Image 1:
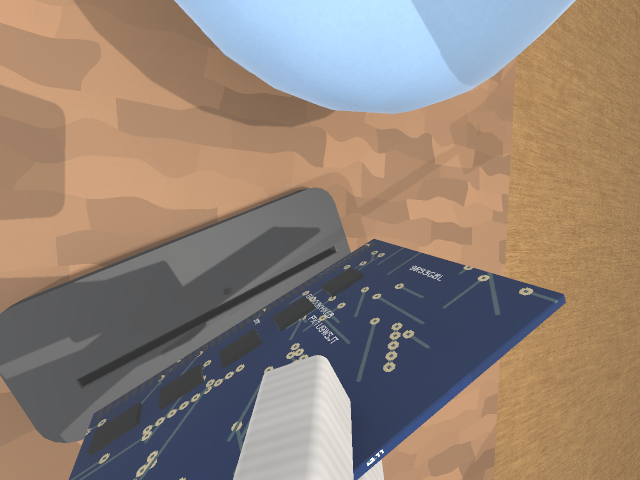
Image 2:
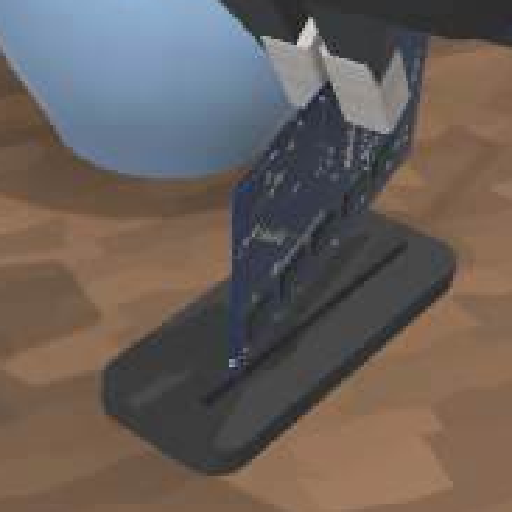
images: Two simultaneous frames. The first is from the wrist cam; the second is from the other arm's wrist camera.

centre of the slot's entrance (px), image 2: (314, 316)
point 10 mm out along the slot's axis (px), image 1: (242, 311)

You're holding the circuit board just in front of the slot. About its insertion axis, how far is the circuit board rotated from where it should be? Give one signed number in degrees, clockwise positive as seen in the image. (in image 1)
-8°

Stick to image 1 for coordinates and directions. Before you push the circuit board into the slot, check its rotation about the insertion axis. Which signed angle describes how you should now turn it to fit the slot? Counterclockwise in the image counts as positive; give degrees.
-8°
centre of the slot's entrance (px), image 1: (231, 303)
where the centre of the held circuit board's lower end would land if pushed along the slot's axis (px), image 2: (316, 316)
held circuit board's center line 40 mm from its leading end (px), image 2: (340, 120)

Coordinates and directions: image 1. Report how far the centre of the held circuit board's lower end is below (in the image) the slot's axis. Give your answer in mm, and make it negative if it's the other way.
0.1
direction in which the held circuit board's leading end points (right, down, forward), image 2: [0.12, 0.65, 0.75]
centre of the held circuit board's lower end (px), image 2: (326, 257)
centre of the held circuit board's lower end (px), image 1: (252, 317)

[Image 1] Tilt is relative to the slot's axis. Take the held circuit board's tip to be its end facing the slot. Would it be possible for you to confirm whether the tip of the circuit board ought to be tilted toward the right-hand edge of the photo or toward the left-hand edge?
It ought to be tilted toward the left-hand edge.

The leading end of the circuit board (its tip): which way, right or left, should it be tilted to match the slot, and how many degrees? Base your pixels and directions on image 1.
Left, 9°

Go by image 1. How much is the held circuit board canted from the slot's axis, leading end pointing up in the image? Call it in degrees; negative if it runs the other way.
6
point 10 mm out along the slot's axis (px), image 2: (320, 282)
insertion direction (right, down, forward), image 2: [0.02, 0.77, 0.64]

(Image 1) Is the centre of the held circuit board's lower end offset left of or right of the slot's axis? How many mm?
right, 0.3 mm
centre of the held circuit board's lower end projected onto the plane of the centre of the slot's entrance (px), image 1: (232, 304)
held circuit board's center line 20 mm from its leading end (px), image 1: (270, 352)
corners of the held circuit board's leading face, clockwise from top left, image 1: (102, 407), (368, 241), (370, 246), (106, 412)
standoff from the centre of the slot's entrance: 17.1 mm

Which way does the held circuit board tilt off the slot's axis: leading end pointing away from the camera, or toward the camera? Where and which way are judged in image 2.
away

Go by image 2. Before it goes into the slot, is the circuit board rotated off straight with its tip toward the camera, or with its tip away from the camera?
It's rotated with its tip away from the camera.
